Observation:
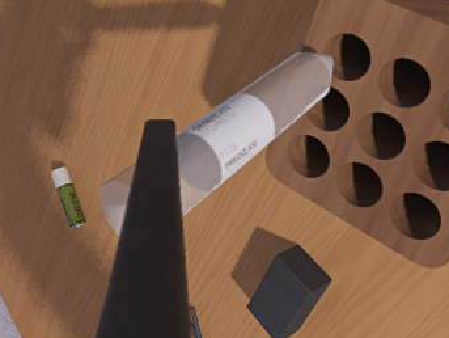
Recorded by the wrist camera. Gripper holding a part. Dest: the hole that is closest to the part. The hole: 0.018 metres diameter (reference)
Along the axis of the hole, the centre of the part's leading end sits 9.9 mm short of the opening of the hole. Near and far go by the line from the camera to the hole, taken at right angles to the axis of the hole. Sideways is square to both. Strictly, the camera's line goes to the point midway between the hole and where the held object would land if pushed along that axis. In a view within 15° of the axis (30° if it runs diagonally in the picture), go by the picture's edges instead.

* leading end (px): (327, 60)
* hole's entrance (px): (346, 57)
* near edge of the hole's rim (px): (368, 47)
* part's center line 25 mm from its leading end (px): (293, 87)
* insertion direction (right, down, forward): [0.57, -0.18, 0.80]
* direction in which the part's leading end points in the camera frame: [0.62, -0.34, 0.71]
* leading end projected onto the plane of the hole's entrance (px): (338, 55)
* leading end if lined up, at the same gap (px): (336, 62)

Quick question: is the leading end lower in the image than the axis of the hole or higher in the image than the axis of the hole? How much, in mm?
1.9 mm higher

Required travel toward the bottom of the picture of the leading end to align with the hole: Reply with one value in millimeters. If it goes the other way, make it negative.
1.9

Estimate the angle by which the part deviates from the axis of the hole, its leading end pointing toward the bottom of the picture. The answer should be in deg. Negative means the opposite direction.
-7

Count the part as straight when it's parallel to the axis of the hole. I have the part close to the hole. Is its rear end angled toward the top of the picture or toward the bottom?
Bottom

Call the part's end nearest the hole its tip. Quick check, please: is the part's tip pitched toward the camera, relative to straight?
Yes

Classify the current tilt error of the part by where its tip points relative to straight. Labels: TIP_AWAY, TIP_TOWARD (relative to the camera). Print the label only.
TIP_TOWARD

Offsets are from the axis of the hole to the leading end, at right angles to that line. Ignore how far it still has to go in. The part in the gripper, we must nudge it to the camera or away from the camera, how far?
To the camera, 2.7 mm.

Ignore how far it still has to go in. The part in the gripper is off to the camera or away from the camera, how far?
Away from the camera, 2.7 mm.
